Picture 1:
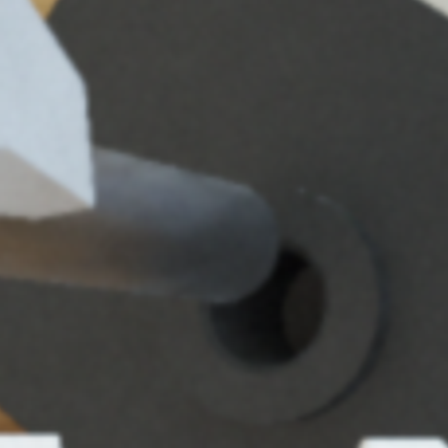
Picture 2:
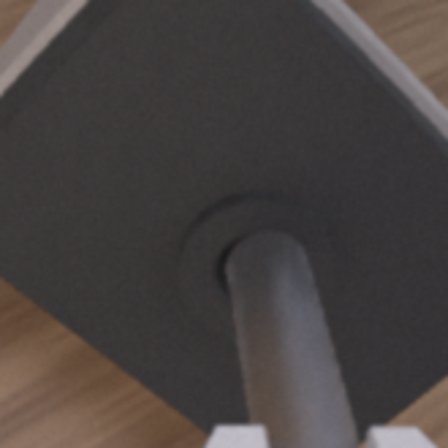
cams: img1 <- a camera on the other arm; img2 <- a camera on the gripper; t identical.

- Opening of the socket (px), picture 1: (262, 305)
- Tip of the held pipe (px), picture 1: (223, 242)
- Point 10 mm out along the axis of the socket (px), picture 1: (229, 301)
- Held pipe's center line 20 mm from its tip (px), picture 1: (147, 228)
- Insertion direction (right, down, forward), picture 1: [0.58, 0.00, 0.82]
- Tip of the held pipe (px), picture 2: (267, 267)
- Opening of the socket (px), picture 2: (257, 273)
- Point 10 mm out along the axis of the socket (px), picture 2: (263, 300)
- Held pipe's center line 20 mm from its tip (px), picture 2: (280, 327)
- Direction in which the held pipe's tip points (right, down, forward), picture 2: [0.01, -0.58, 0.81]
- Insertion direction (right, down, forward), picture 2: [0.01, -0.58, 0.81]
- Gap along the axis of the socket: 10.5 mm
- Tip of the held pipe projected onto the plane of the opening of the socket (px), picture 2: (261, 240)
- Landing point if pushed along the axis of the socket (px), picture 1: (258, 249)

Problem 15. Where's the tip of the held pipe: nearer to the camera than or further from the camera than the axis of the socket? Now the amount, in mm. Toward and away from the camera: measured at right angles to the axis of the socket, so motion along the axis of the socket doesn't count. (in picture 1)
1.9 mm further

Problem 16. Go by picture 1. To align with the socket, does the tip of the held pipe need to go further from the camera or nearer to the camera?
Nearer

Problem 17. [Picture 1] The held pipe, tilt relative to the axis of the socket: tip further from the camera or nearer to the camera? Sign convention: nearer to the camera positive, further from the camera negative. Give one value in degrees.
0
